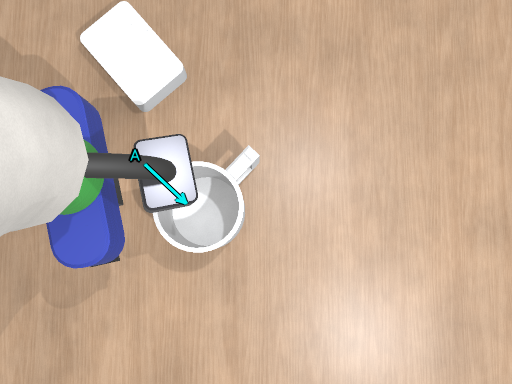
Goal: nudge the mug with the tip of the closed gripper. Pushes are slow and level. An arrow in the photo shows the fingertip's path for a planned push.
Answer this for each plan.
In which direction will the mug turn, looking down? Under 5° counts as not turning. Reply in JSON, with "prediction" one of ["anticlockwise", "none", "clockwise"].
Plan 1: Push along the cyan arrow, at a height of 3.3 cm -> {"prediction": "anticlockwise"}
